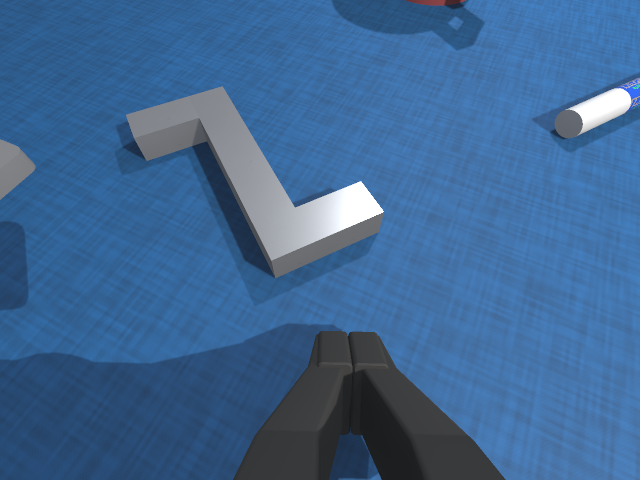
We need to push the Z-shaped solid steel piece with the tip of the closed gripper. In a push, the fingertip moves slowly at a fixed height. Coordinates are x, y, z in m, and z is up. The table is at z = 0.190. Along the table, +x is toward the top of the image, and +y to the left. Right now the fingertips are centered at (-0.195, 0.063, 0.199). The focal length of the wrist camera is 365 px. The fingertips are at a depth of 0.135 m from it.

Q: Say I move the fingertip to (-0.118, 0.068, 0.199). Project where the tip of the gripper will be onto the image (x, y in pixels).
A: (329, 197)

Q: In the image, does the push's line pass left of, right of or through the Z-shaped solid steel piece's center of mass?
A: Right of it

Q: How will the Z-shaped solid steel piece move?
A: It slides, and turns counterclockwise by about 15° (seen from above).
